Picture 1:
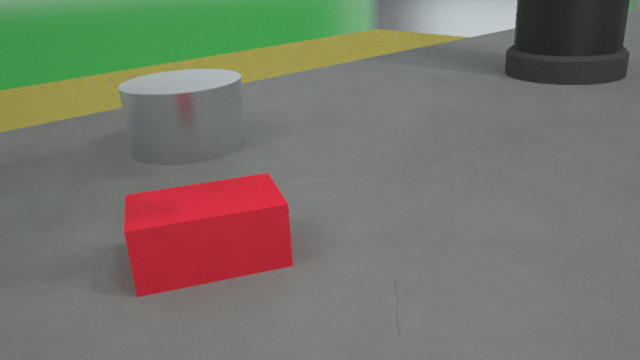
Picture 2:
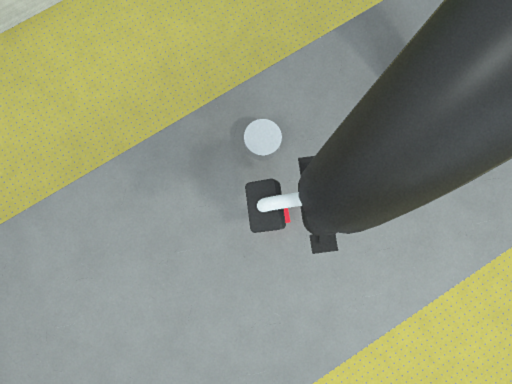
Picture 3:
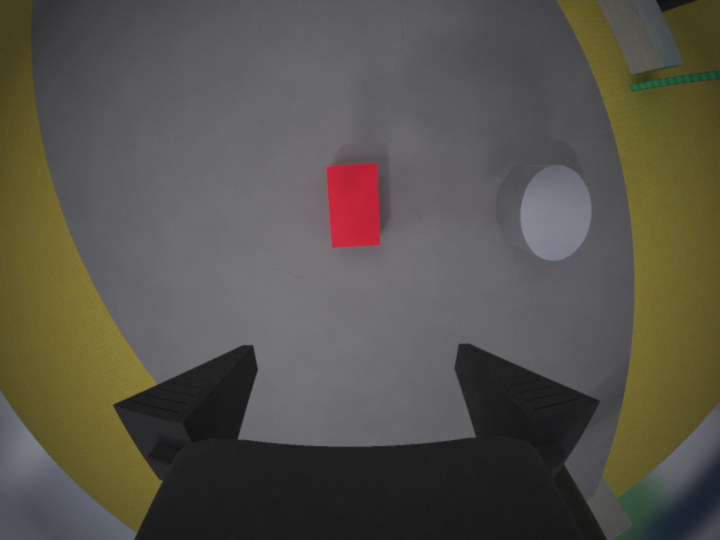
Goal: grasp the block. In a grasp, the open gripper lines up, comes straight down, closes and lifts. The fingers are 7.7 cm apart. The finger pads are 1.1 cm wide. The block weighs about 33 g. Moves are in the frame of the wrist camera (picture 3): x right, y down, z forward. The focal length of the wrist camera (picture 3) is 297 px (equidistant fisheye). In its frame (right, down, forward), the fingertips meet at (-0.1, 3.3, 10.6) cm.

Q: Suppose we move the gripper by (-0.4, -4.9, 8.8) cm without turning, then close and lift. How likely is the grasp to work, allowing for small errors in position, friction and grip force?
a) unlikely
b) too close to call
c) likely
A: c

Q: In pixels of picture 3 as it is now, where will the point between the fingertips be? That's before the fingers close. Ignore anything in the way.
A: (352, 246)

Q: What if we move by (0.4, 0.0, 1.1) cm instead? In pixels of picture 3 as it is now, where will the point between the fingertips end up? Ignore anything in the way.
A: (365, 352)

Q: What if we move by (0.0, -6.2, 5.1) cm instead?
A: (357, 217)
